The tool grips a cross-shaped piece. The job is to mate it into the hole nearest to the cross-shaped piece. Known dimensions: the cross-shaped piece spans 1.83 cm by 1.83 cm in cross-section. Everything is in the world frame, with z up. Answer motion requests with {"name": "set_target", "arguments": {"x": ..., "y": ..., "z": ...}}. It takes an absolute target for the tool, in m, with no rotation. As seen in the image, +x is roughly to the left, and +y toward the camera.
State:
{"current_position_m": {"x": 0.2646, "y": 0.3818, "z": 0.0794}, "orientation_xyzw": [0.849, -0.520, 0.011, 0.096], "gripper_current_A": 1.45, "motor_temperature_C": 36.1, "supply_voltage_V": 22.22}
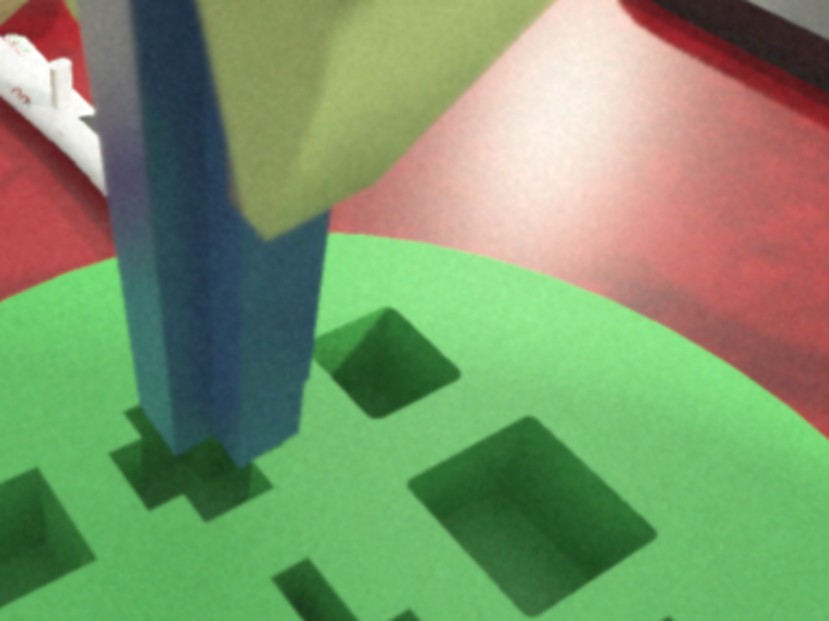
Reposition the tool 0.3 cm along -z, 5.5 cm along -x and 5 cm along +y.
{"name": "set_target", "arguments": {"x": 0.2096, "y": 0.4318, "z": 0.0764}}
